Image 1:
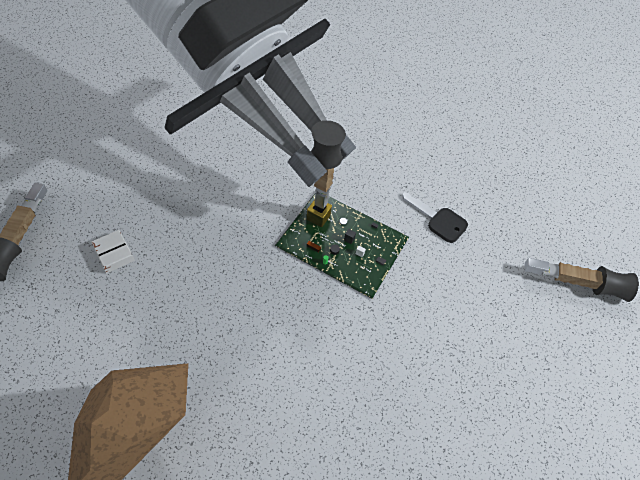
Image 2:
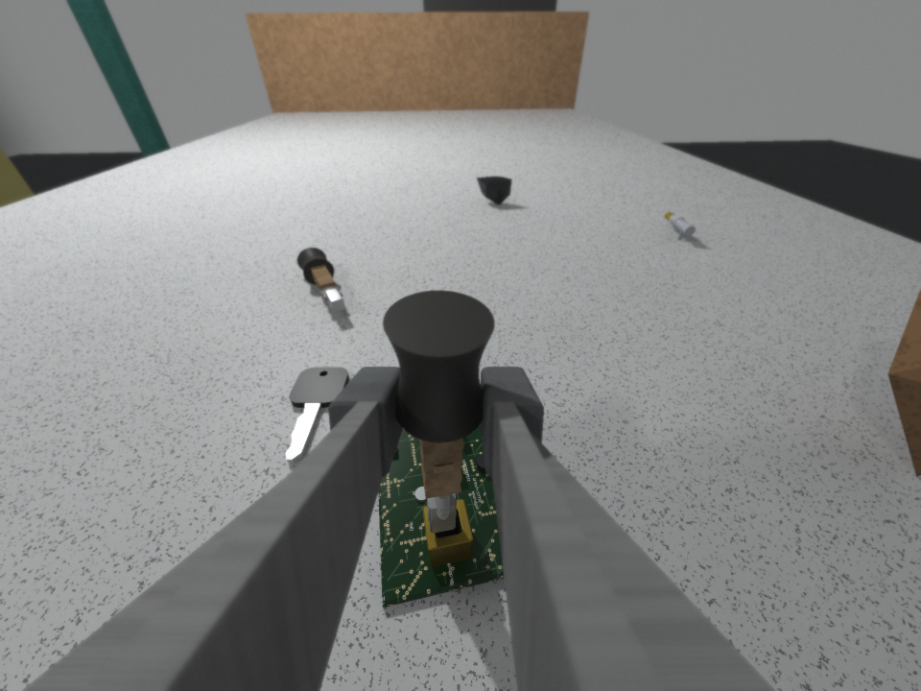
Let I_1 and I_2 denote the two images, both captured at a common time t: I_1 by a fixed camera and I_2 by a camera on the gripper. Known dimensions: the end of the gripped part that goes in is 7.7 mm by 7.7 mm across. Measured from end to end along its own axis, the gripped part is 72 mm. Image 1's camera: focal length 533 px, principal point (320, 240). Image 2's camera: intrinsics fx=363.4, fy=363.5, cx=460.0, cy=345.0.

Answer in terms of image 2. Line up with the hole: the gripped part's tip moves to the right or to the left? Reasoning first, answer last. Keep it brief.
Tip at (441, 519), hole at (446, 522)
Gap along the axis ≈ 2.8 mm
Pushed straight in, it lands at (441, 523)
Its miss has a component of 5.4 px to the left
Scale that way ≈ 3.27 px/mm
Offset = 5.4 / 3.27 = 1.7 mm
Final answer: Right
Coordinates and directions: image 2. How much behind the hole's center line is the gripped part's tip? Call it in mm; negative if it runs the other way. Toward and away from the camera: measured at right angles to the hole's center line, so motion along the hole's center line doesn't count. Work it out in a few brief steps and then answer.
Image 2: tip at (441, 519), hole at (446, 522)
Image 1: tip at (321, 203), hole at (319, 207)
Let g be the gap along the axis, d the offset away from image 2's camera, and s the offset to the right in image 2
s ≈ -1.7 mm
In image 2 it looks 1.1 mm out along the axis: 0.43 g + 0.9 d + 0.01 s = 1.1
In image 1 it looks 2.9 mm out along the axis: 0.6 g - 0.4 d - 0.69 s = 2.9
Solving: g = 2.8 mm, d = -0.1 mm
Final answer: -0.1
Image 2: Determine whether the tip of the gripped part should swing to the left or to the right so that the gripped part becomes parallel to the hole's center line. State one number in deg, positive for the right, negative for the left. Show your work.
Tip at (441, 519)
50 mm back along its center line: (440, 405)
If it were straight, that would be at (431, 406)
The difference has a component of 8.2 px to the right
At about 4.63 px/mm, that's 8.2 / 4.63 = 1.8 mm
Its back end leans asin(1.8 / 50) = 2° that way, so its tip points to the left
Final answer: 2
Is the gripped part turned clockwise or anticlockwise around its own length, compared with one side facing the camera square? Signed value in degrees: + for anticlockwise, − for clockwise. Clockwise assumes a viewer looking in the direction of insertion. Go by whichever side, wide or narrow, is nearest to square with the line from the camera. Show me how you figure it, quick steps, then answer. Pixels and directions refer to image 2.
Across its tip, its midline runs from (428, 521) to (453, 516)
Square to the camera, that would run from (428, 519) to (453, 518)
So it's rolled about 8° anticlockwise
Final answer: 8
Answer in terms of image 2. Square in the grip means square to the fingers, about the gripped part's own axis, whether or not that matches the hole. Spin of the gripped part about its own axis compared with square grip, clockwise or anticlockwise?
Anticlockwise
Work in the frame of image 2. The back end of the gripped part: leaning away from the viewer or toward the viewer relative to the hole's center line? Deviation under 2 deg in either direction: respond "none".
none
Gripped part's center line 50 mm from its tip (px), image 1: (326, 157)
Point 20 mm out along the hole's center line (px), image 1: (321, 189)
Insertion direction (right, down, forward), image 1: [-0.08, 0.55, 0.83]
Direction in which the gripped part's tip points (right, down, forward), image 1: [-0.06, 0.52, 0.85]
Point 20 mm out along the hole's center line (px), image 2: (444, 487)
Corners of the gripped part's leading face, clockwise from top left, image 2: (426, 509), (451, 504), (456, 529), (430, 534)
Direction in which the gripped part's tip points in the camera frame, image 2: [-0.03, 0.79, 0.62]
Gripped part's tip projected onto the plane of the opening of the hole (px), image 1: (320, 205)
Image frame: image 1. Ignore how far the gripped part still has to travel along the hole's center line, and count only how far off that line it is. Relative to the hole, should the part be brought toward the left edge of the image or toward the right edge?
It should be brought toward the left edge.
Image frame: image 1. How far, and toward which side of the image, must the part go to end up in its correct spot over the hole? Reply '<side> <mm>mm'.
left 0.8mm
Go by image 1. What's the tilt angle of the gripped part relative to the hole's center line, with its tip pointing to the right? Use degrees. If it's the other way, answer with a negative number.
1
